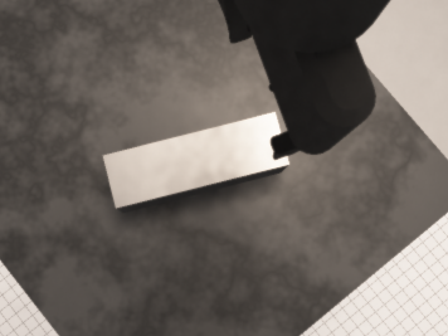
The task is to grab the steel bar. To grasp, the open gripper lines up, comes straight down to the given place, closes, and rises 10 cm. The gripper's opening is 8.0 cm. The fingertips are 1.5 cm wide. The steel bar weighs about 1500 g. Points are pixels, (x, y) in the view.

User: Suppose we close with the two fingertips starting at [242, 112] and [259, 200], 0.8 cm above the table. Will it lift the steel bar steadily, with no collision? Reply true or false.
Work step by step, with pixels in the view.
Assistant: Way in: clear.
The fingers overlap it by 2.3 cm from their tips.
Width at the pads: 4.5 cm
Once gripped, the pads press on it head-on.
Weight: about 1500 g
Center of mass: [195, 164], 4.9 cm horizontally from the middle of where it's gripped
That's more twist than the pads can resist.
Answer: false
